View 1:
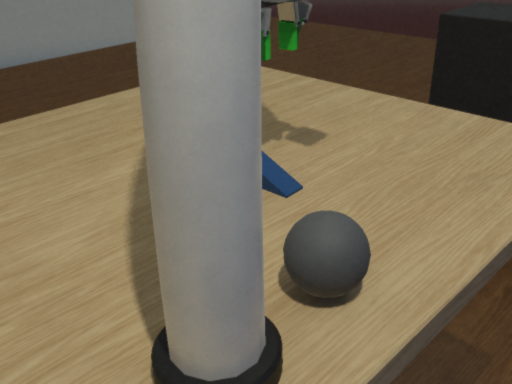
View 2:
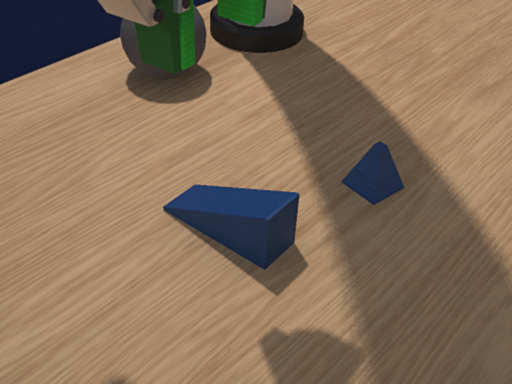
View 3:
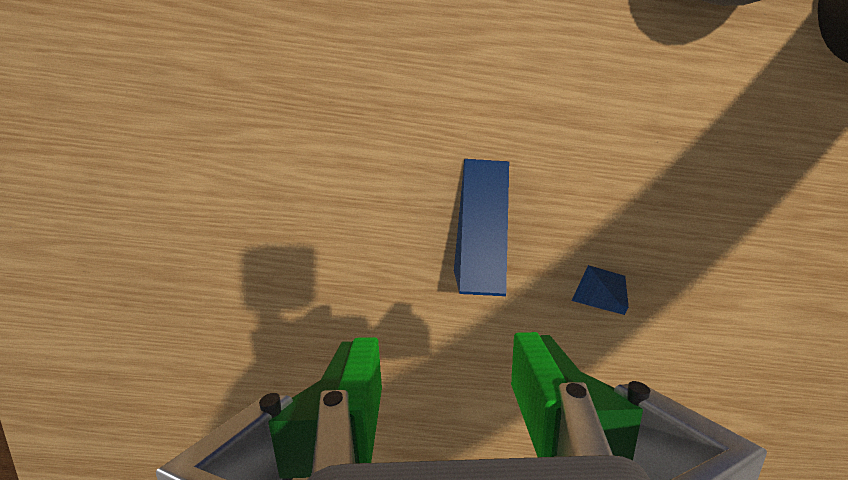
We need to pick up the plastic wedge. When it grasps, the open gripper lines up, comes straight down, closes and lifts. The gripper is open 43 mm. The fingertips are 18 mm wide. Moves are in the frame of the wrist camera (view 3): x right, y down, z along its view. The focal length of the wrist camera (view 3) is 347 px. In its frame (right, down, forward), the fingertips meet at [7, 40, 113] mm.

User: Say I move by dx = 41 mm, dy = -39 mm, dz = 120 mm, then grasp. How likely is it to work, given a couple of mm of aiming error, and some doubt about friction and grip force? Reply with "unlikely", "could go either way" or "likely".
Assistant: unlikely

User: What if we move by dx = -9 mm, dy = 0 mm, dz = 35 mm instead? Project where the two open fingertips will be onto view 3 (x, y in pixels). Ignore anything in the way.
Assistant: [368, 334] and [469, 331]

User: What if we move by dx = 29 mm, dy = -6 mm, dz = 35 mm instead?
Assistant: [459, 320] and [560, 316]

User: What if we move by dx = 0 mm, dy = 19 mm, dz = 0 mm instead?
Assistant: [380, 423] and [512, 418]
